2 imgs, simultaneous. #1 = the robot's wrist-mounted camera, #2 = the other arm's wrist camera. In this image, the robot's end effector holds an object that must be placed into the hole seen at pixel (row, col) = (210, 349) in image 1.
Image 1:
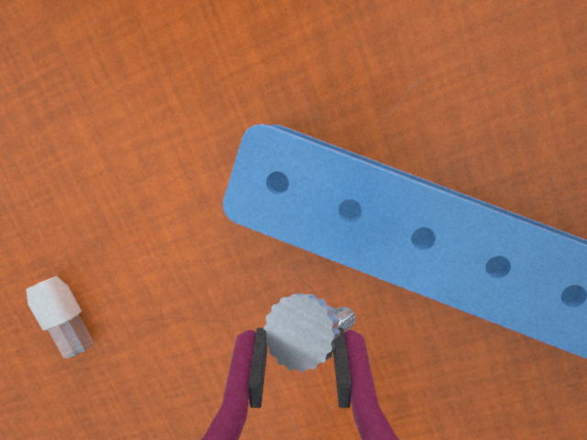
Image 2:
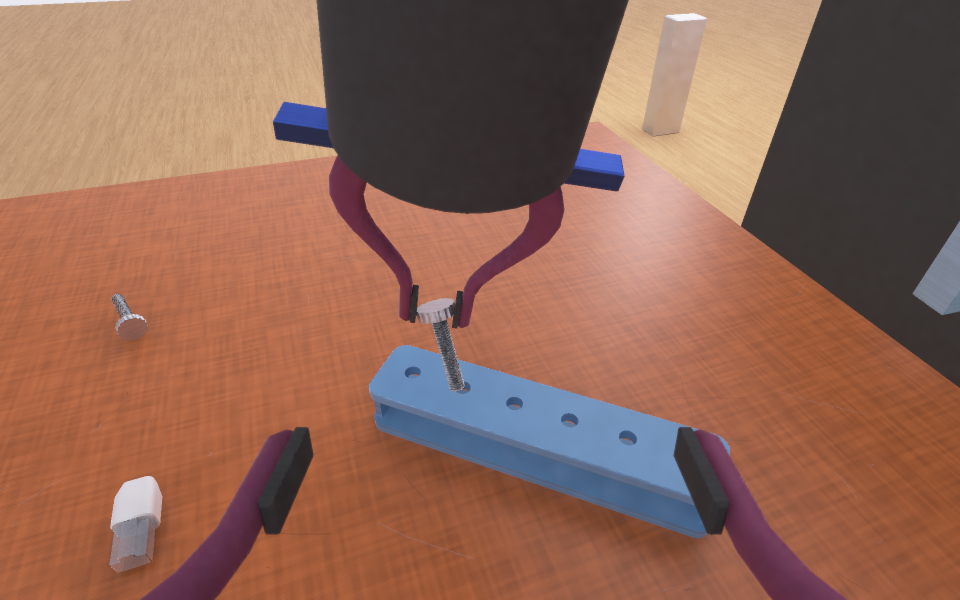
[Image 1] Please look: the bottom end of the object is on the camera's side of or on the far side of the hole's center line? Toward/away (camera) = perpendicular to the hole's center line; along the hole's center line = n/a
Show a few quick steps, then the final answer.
Image 1: leading end at [344, 317], hole at [349, 210]
Image 2: leading end at [457, 387], hole at [462, 387]
Let g be the gap along the axis, d the offset away from image 1's camera, and s the offset to the right in image 1
s ≈ 0.9 mm
In image 1 it looks 28.4 mm out along the axis: 0.2 g + 0.98 d - 0.02 s = 28.4
In image 2 it looks -0.1 mm out along the axis: 0.66 g - 0.75 d - 0.09 s = -0.1
Solving: g = 26.7 mm, d = 23.5 mm
Answer: Far side
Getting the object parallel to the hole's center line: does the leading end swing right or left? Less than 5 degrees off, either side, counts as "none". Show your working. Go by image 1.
Leading end at [344, 317]
30 mm back along its center line: [304, 330]
If it were straight, that would be at [340, 388]
The difference has a component of 39.8 px left
At about 5.13 px/mm, that's 39.8 / 5.13 = 7.8 mm
Its rear end leans asin(7.8 / 30) = 15° that way, so its leading end points right
Answer: Left
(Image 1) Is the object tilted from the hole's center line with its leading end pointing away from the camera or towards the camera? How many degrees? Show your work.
Leading end at [344, 317]
30 mm back along its center line: [304, 330]
If it were straight, that would be at [340, 388]
The difference has a component of 45.5 px towards the camera
At about 4.53 px/mm, that's 45.5 / 4.53 = 10.0 mm
Its rear end leans asin(10.0 / 30) = 19° that way, so its leading end points away from the camera
Answer: Away, 19 degrees
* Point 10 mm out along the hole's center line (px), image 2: [462, 371]
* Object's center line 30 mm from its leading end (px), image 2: [437, 315]
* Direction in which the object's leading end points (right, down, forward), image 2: [0.22, 0.93, 0.31]
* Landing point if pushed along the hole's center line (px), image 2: [458, 431]
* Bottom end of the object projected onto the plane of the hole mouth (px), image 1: [347, 281]
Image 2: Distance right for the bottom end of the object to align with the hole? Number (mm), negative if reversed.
2.0
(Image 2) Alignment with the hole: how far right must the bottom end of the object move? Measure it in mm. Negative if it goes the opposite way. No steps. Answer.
2.0
